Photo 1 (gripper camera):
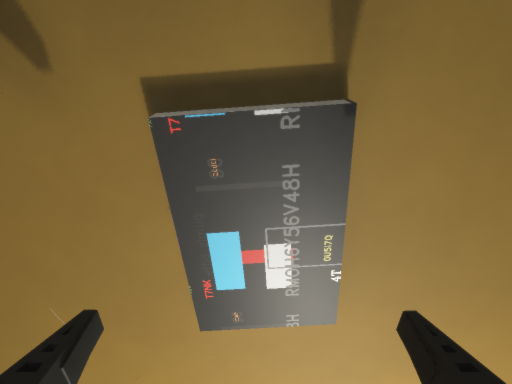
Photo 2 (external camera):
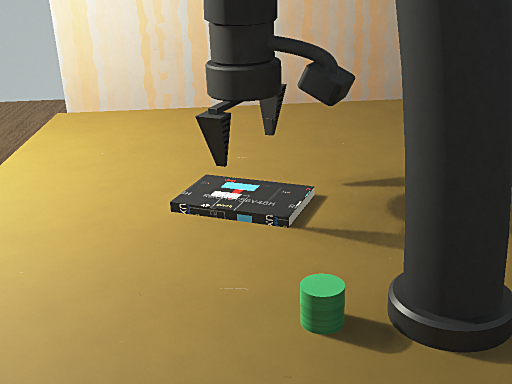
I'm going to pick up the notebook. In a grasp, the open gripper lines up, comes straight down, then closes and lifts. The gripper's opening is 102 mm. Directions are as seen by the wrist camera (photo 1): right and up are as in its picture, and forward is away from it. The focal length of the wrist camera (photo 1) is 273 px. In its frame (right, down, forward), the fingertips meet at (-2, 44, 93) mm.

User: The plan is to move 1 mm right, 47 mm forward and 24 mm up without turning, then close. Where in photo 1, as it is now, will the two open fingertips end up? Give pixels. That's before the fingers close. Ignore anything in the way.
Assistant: (155, 230) and (353, 231)

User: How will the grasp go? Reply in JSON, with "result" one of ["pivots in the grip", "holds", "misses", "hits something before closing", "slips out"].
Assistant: {"result": "holds"}

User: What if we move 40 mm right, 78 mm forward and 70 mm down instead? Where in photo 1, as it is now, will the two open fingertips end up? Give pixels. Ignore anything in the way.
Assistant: (236, 373) and (398, 373)

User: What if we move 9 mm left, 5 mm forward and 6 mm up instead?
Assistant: (85, 296) and (367, 297)

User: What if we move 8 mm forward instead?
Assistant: (113, 309) and (387, 309)

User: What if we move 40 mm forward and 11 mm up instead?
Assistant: (148, 258) and (356, 259)

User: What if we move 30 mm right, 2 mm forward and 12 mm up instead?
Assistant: (190, 283) and (482, 285)

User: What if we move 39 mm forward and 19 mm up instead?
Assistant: (146, 242) and (357, 243)

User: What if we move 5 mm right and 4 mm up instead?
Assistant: (115, 308) and (413, 309)
